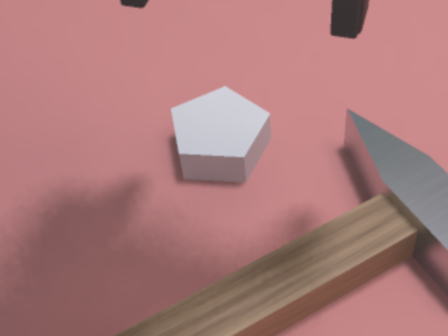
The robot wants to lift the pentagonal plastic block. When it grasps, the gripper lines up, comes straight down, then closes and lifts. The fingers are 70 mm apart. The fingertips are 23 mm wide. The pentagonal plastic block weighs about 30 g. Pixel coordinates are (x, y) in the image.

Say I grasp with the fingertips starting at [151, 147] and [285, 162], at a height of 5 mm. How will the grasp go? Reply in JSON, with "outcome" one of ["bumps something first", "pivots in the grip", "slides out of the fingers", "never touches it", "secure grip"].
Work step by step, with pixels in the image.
Way in: clear.
The fingers overlap it by 14 mm from their tips.
Width at the pads: 46 mm
Once gripped, the pads press on it about 20° from head-on.
Weight: about 30 g
Center of mass: [219, 135], 8 mm horizontally from the middle of where it's gripped
The pads can hold that.
Answer: {"outcome": "secure grip"}
